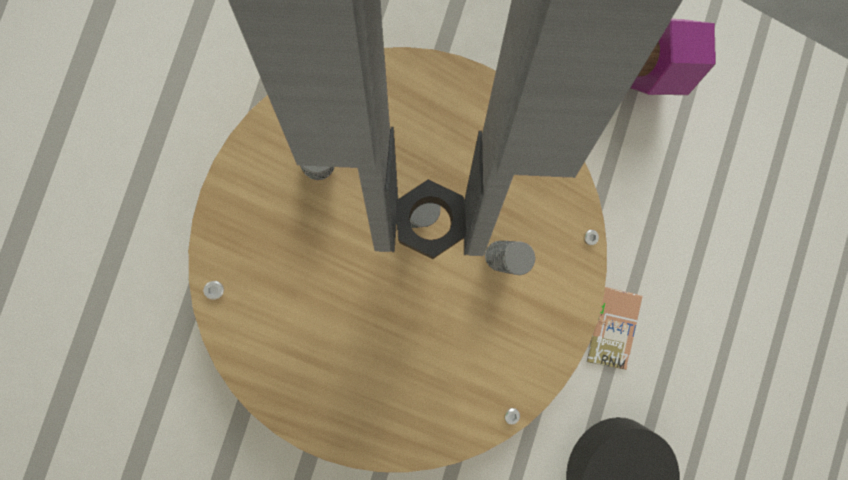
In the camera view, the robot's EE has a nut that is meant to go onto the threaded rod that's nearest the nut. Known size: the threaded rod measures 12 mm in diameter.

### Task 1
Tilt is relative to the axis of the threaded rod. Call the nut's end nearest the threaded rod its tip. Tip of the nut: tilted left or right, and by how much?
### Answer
Right by 12°
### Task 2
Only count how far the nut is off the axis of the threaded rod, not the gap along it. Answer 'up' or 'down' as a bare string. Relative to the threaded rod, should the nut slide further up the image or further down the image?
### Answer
up
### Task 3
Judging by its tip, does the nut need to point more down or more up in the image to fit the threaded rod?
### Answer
up
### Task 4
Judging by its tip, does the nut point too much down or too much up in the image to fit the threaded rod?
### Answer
down
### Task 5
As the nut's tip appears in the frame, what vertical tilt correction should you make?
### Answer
Tip tilted up
